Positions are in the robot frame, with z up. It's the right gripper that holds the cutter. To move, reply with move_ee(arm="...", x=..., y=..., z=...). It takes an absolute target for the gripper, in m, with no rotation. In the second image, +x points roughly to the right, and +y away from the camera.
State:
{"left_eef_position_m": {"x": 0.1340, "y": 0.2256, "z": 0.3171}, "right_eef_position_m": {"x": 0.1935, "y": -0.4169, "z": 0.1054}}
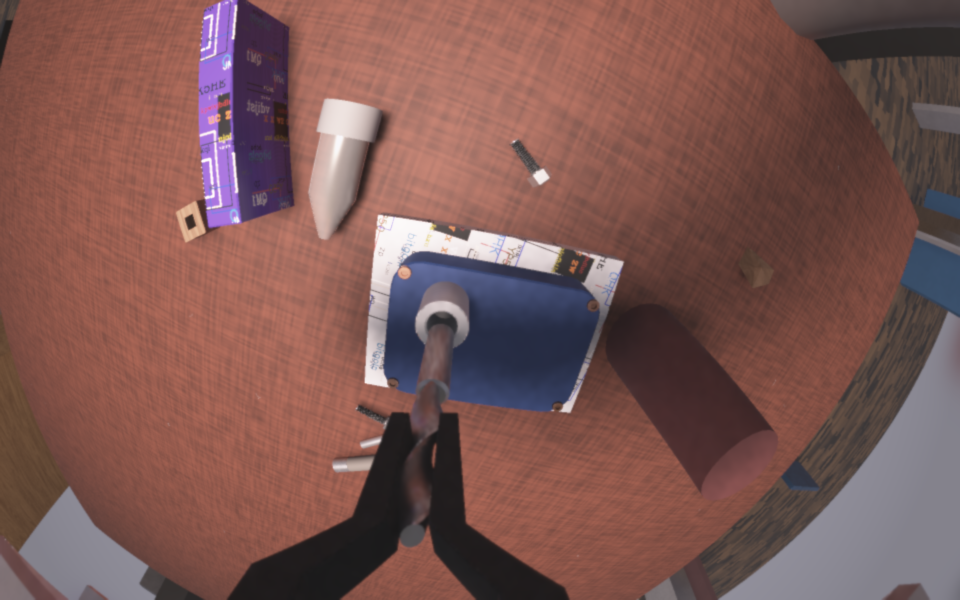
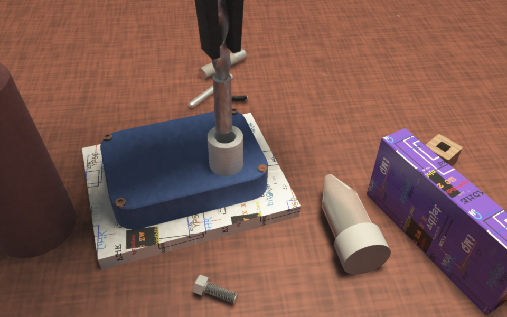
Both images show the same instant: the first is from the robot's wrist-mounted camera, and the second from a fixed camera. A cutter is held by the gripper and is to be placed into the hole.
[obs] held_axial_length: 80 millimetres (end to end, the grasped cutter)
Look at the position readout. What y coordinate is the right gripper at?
-0.4169
